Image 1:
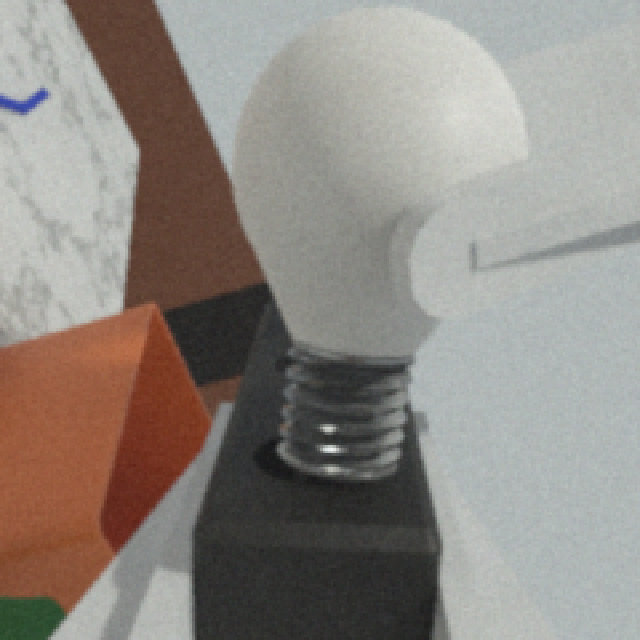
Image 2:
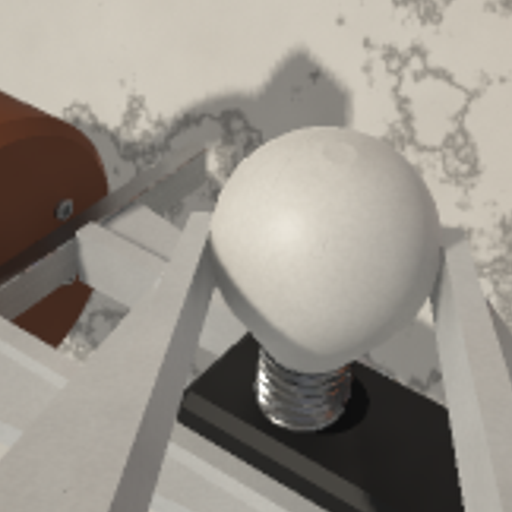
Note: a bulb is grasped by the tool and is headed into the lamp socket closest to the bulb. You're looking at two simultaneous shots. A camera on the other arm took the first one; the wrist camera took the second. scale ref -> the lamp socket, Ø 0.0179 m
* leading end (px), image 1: [337, 460]
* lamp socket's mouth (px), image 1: [316, 457]
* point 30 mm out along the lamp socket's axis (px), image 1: [326, 241]
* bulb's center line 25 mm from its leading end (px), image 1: [363, 278]
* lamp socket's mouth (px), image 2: [320, 397]
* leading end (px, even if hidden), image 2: [300, 396]
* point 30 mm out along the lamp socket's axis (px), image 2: [341, 270]
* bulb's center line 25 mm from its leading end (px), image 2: [315, 301]
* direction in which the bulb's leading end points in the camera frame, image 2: [-0.08, 0.70, 0.71]
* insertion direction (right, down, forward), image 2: [-0.08, 0.77, 0.64]
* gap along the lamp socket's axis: 1 mm
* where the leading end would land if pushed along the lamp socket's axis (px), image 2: [300, 399]
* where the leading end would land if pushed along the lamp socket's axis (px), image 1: [337, 466]

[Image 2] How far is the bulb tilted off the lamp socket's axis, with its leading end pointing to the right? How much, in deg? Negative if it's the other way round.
-1

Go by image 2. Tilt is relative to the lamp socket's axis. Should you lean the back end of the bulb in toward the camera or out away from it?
away

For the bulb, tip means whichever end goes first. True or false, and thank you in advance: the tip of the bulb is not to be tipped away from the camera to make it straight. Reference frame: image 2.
True

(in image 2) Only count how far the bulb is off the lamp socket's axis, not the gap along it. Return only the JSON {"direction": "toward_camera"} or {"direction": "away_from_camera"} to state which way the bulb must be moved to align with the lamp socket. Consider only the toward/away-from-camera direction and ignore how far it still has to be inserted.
{"direction": "away_from_camera"}

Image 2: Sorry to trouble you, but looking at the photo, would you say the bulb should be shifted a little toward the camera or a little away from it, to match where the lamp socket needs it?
away

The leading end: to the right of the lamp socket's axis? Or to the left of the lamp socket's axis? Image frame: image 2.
left

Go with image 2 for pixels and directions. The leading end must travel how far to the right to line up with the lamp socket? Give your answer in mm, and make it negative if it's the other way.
4
